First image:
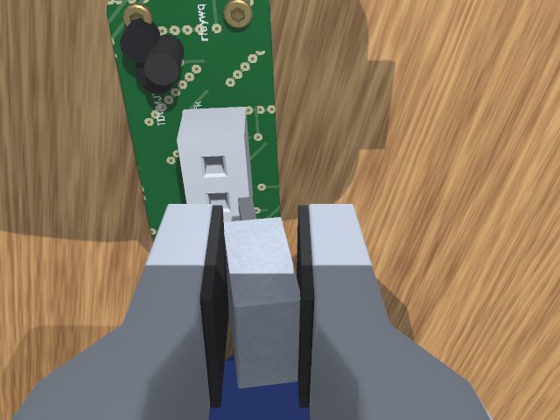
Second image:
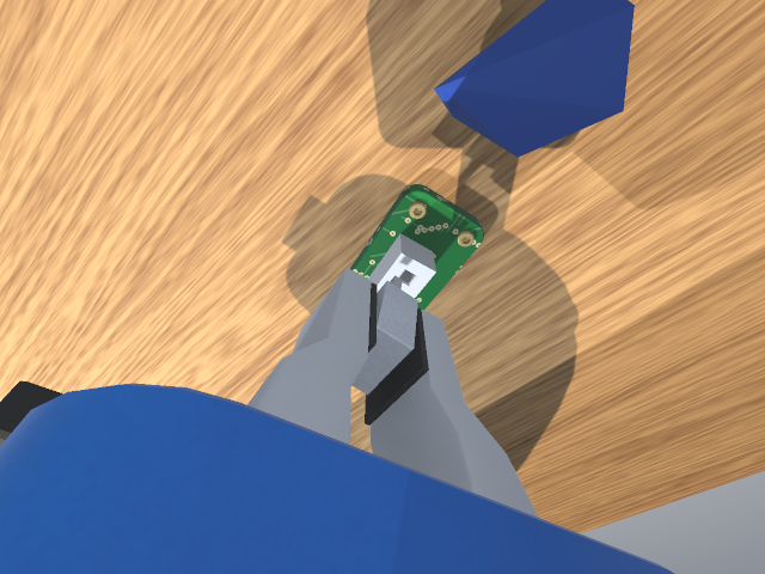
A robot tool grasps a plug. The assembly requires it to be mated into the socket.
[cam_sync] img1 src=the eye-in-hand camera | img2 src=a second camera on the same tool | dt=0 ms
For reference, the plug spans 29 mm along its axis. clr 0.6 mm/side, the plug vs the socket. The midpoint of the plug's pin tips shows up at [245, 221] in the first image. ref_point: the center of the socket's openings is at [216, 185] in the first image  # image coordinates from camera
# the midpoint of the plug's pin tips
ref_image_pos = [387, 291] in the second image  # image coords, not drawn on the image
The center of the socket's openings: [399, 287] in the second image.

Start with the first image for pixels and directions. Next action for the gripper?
Swing the plug's back end 8° left, pivoting on its tip. Twist it 3° counterclockwise, as seen from its back end. Shift the plug 0.0059 m left and 0.0013 m toward the camera. Then guide it straight in.
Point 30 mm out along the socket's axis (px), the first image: [202, 300]
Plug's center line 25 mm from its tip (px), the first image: [264, 325]
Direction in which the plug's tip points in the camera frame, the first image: [-0.15, -0.58, 0.80]
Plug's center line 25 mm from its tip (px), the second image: [374, 350]
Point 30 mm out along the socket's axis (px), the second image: [402, 361]
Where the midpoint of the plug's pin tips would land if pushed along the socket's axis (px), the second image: [387, 273]
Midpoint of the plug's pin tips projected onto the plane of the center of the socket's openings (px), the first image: [247, 193]

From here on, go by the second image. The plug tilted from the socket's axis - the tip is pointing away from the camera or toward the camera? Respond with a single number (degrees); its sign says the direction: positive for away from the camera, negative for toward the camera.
4

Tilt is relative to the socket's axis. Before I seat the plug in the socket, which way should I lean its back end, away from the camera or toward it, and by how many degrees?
Away from the camera, by 4 degrees.
